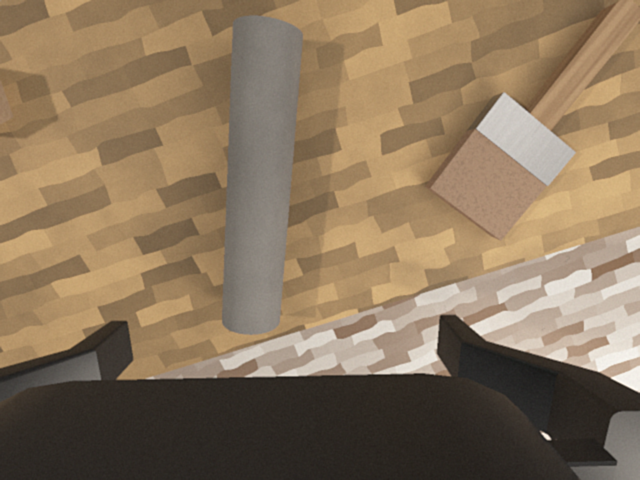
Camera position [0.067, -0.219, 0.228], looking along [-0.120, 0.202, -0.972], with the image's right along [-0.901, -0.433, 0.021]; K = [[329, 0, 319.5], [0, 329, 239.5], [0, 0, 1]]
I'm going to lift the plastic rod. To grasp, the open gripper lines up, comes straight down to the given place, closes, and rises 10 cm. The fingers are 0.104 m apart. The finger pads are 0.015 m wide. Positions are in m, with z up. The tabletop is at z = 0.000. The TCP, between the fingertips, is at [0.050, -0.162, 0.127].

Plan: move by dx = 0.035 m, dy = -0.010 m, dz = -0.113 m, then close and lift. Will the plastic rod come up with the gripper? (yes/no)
yes

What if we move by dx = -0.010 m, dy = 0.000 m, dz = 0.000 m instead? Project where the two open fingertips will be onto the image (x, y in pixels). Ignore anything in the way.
[159, 352] and [462, 346]
